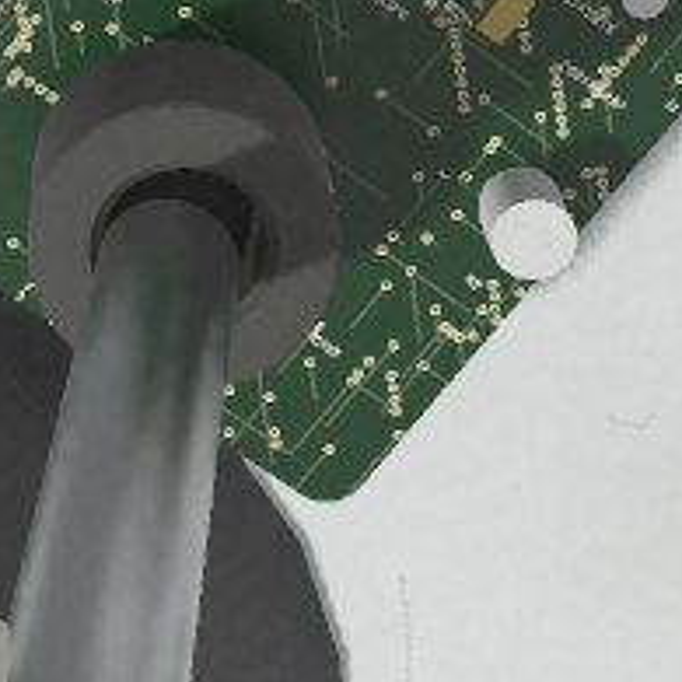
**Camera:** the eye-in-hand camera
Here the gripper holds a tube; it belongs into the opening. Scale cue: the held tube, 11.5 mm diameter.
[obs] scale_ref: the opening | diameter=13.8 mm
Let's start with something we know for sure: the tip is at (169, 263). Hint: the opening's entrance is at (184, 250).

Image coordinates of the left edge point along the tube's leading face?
(99, 263)

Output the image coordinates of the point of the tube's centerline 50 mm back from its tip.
(99, 638)

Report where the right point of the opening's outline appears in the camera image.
(267, 246)

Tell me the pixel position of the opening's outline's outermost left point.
(101, 255)

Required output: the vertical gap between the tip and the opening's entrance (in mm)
1.7 mm

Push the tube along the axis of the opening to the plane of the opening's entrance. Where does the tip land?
(168, 254)

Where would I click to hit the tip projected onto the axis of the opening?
(184, 260)

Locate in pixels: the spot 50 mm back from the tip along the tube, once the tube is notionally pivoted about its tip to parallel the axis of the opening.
(188, 623)

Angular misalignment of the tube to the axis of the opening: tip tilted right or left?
right

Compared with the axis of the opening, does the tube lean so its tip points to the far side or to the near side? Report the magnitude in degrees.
near side, 1 degree

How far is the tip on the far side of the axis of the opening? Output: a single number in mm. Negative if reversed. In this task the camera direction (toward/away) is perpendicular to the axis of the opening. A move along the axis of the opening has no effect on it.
0.2

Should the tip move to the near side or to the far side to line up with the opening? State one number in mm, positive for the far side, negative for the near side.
-0.2
